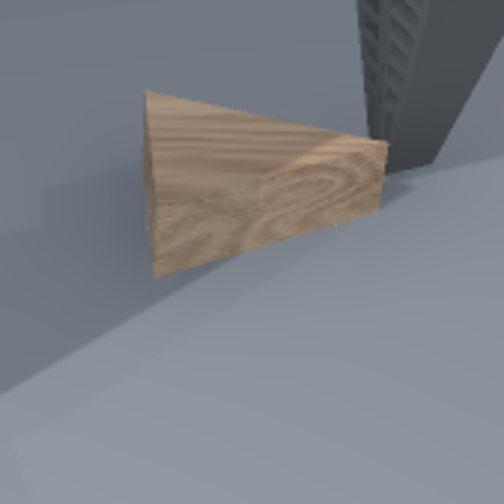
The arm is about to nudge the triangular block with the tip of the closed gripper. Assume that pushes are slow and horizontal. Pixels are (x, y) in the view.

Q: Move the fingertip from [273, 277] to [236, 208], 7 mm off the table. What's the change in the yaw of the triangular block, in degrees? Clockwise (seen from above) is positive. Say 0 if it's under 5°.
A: 0
